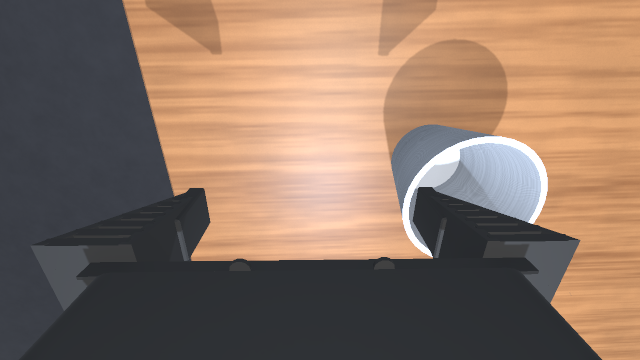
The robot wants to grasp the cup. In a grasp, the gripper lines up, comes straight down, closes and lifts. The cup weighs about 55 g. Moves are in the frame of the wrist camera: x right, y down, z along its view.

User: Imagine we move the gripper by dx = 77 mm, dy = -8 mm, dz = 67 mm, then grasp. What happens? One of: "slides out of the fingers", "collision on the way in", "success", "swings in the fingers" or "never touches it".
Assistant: collision on the way in

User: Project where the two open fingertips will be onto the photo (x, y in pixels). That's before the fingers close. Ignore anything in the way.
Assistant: (367, 183) and (498, 182)

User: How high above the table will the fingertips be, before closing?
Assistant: 41 mm
